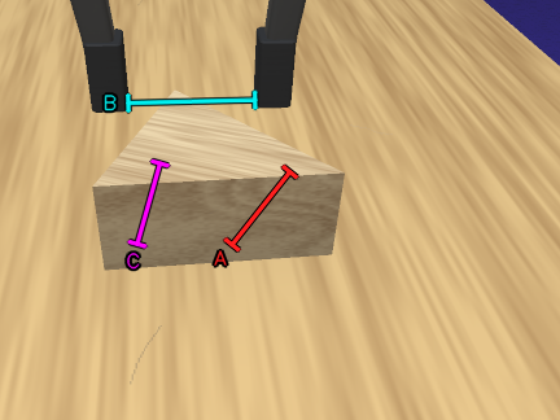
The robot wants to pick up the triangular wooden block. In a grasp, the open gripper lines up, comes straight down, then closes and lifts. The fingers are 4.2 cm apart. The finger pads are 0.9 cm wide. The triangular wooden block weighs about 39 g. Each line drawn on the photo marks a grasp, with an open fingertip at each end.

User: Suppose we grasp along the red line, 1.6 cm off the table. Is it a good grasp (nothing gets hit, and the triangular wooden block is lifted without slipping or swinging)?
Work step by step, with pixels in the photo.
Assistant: Open fingertips: (232, 244) and (289, 171)
Way in: clear.
The fingers overlap it by 1.6 cm from their tips.
Width at the pads: 2.5 cm
Once gripped, the pads press on it about 25° from head-on.
Weight: about 39 g
Center of mass: (204, 187), 2.1 cm horizontally from the middle of where it's gripped
The pads can hold that.
Answer: Yes.
